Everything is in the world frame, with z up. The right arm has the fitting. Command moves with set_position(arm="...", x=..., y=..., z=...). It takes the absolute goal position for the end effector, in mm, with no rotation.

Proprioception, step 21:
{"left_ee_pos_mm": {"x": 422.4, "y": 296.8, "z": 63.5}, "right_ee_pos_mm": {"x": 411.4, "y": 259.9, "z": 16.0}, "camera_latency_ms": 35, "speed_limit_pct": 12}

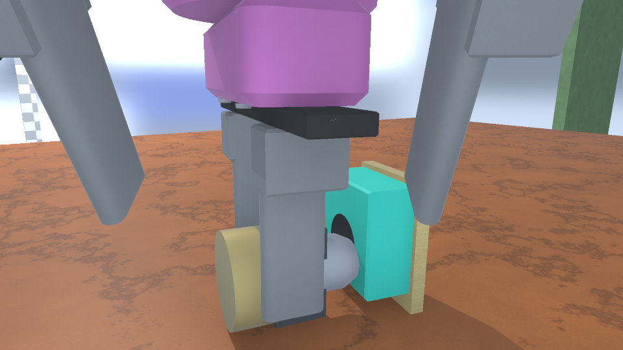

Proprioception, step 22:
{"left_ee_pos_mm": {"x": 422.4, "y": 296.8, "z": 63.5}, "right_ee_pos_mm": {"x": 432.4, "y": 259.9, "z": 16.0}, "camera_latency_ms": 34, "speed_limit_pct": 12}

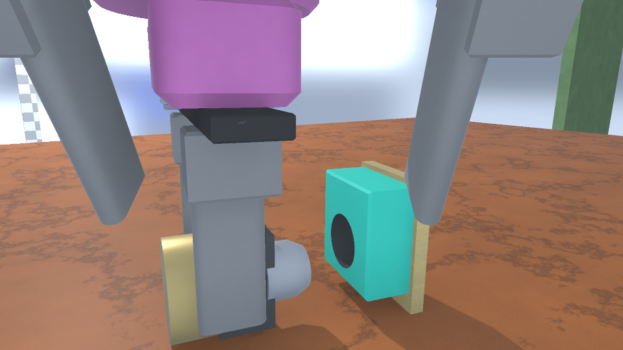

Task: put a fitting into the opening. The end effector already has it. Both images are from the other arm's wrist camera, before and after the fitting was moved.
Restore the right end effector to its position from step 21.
set_position(arm="right", x=411.4, y=259.9, z=16.0)

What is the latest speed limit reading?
12%
